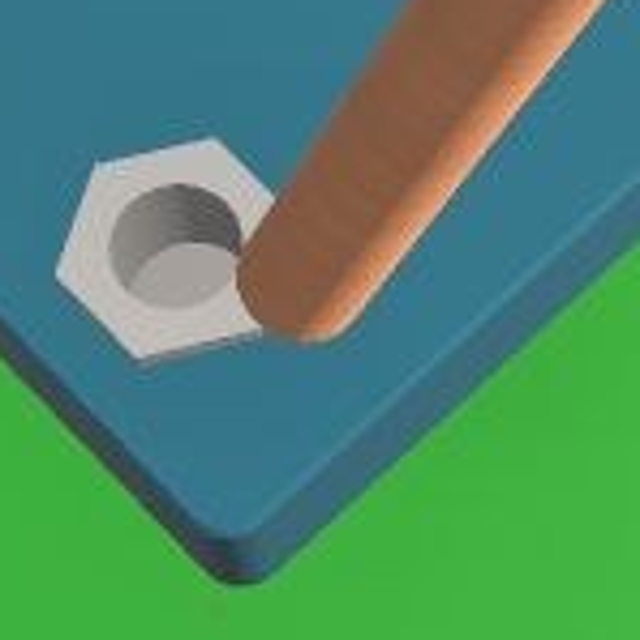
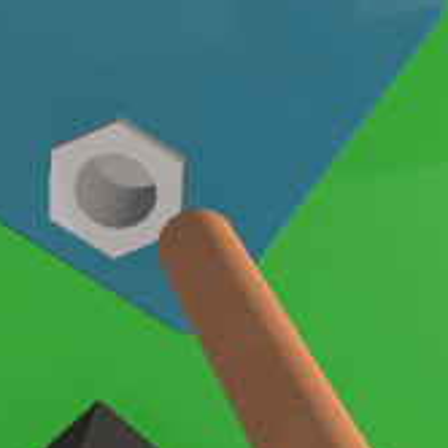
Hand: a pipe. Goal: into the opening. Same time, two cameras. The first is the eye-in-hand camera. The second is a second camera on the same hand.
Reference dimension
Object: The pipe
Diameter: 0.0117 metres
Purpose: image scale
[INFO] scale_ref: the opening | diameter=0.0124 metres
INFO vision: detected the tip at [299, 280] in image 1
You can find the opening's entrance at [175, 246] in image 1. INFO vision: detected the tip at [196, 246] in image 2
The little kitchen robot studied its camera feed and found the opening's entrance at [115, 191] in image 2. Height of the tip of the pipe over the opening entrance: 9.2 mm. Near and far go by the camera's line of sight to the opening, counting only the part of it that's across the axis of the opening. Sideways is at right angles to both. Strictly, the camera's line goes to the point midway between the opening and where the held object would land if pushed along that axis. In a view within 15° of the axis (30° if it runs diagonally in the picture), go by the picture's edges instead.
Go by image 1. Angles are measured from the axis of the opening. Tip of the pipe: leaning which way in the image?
Left
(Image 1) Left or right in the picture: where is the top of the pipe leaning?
Right
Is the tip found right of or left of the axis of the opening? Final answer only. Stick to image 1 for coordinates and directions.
right
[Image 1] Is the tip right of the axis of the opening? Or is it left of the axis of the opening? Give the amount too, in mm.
right, 10.0 mm
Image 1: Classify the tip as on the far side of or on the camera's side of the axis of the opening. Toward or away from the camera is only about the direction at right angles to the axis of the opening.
camera's side
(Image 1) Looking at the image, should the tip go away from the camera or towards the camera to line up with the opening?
away
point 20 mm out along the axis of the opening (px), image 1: [151, 163]
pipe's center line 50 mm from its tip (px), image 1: [477, 35]
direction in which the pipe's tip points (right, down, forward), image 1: [-0.33, 0.42, 0.84]
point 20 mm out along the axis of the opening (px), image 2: [89, 249]
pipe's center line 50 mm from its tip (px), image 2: [268, 375]
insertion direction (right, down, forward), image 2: [0.03, -0.42, 0.91]
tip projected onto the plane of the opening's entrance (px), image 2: [205, 220]
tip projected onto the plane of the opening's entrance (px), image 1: [307, 316]
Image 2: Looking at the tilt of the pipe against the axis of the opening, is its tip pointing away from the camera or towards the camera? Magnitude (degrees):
away, 13°
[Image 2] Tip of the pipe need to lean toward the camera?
Yes
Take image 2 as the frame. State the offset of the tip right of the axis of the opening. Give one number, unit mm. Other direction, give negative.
14.0
